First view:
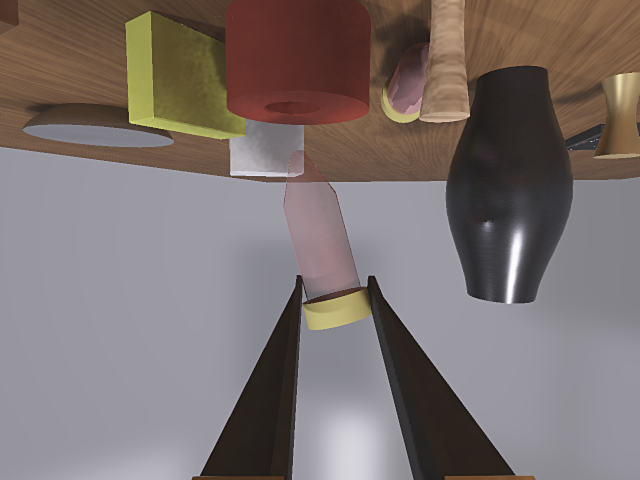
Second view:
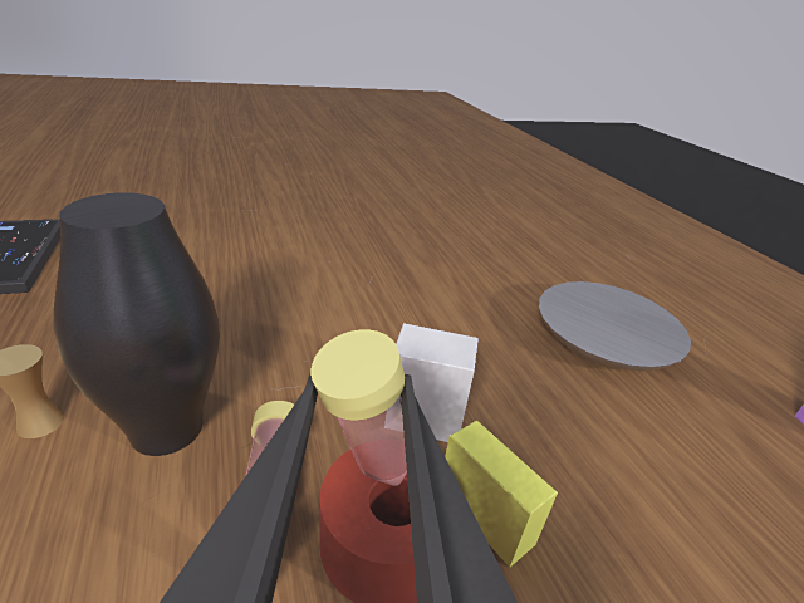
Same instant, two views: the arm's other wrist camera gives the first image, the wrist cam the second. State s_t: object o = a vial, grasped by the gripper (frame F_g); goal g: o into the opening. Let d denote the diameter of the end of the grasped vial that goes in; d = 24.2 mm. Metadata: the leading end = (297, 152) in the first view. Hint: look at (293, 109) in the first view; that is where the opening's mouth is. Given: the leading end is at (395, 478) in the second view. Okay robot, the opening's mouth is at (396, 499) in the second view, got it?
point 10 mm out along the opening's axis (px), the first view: (293, 132)
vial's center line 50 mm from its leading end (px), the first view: (325, 261)
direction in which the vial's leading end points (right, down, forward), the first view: [-0.25, -0.97, 0.06]
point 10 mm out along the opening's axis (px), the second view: (398, 485)
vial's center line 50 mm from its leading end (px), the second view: (371, 409)
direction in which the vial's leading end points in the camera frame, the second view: [0.16, 0.74, 0.66]
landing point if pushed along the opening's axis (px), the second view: (391, 506)
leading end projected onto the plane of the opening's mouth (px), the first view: (297, 107)
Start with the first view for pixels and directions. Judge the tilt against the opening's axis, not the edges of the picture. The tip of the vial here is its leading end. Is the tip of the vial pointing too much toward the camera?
No
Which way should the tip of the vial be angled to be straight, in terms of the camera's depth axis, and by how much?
Toward the camera, 10°
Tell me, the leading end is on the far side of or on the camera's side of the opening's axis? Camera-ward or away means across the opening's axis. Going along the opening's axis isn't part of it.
camera's side
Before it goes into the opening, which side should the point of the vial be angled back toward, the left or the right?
It should be angled back toward the right.
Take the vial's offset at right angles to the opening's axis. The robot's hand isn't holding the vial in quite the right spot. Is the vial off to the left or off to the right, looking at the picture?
It's off to the right.
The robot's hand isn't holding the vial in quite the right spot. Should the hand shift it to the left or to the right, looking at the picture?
It should shift it to the left.
